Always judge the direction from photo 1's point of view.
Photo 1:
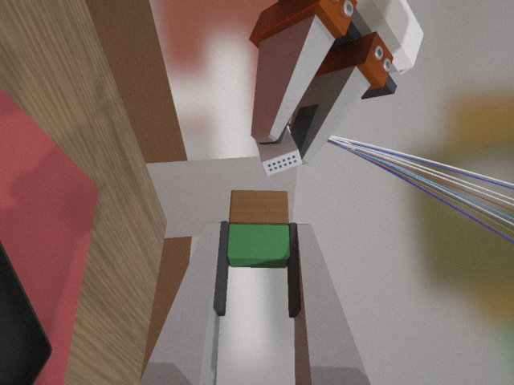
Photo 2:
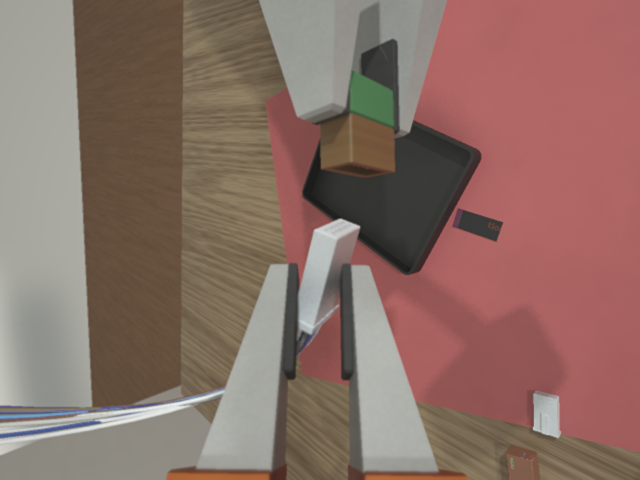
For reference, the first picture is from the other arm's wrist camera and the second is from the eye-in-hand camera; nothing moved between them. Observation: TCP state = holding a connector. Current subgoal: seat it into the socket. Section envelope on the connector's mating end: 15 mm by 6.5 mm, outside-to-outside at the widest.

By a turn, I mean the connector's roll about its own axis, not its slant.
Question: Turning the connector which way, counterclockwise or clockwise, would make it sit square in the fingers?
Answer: Counterclockwise
